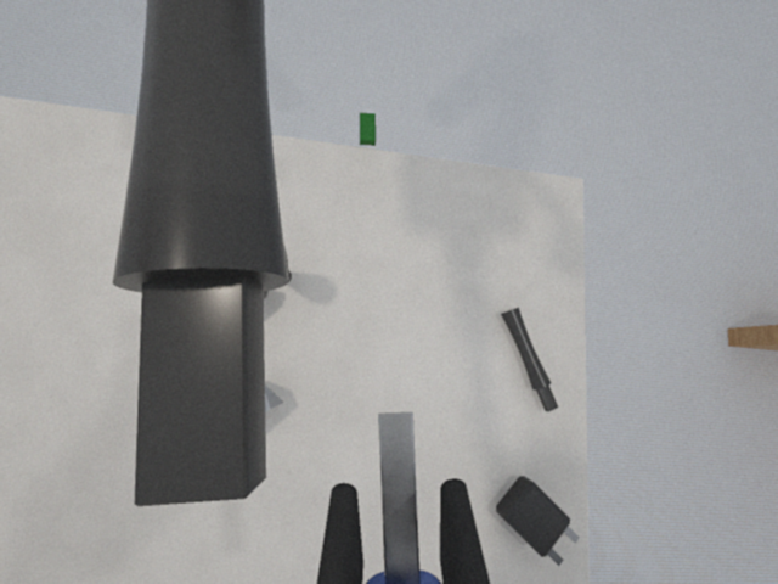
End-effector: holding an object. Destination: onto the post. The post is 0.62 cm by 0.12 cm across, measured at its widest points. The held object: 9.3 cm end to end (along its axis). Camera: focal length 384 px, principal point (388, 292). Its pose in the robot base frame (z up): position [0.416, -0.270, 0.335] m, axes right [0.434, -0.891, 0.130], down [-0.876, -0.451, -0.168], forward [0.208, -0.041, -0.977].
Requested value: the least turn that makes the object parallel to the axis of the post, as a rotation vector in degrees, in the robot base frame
[4, -7, -1]
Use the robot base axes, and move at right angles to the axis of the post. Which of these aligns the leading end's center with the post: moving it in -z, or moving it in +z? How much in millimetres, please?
-z, 24.3 mm
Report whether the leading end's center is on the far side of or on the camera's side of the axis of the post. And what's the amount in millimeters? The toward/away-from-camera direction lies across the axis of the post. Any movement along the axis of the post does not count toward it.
Camera's side, 23.5 mm
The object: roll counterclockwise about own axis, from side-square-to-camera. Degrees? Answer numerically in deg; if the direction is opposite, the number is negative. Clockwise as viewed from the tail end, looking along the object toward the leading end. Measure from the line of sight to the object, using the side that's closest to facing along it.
-26
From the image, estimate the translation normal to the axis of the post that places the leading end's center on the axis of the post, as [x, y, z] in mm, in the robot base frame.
[14.5, -18.9, -24.3]
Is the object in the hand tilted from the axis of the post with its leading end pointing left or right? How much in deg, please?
0°
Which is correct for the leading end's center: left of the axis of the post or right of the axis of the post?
Left
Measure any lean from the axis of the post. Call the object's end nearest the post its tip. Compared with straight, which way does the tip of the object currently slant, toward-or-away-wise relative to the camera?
Toward the camera
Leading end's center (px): (204, 492)
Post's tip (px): (395, 413)
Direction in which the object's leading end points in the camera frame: [0.07, 0.98, -0.16]
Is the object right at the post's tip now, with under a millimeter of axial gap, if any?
Yes
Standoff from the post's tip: 0.6 mm
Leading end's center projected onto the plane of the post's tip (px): (205, 499)
